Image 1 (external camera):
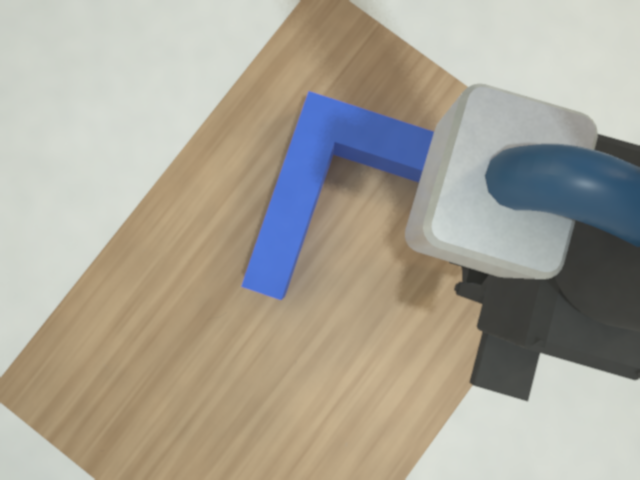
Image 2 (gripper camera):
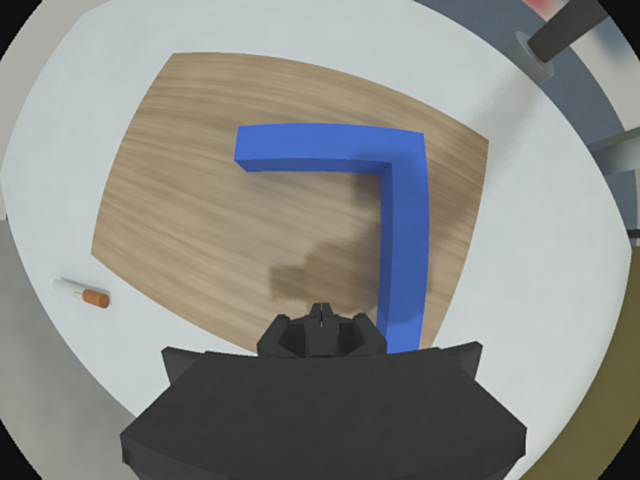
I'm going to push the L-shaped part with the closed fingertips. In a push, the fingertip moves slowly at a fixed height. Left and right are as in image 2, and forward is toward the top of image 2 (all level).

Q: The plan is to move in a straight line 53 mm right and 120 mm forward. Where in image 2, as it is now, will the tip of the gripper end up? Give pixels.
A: (397, 143)

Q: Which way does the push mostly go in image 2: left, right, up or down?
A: up

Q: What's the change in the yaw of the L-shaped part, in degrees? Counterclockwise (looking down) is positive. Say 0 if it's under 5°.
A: 0

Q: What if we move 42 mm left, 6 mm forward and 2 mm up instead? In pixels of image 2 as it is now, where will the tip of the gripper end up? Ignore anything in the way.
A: (258, 310)
